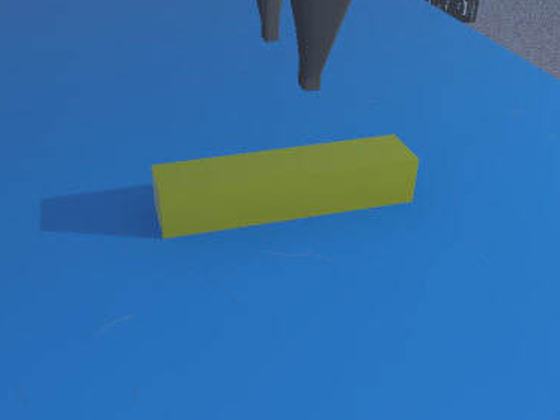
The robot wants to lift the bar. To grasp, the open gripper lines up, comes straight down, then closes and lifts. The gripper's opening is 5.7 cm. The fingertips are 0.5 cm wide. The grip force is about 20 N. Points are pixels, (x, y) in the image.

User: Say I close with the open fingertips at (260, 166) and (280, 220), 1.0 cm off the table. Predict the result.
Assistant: It's held firmly, and lifts cleanly.
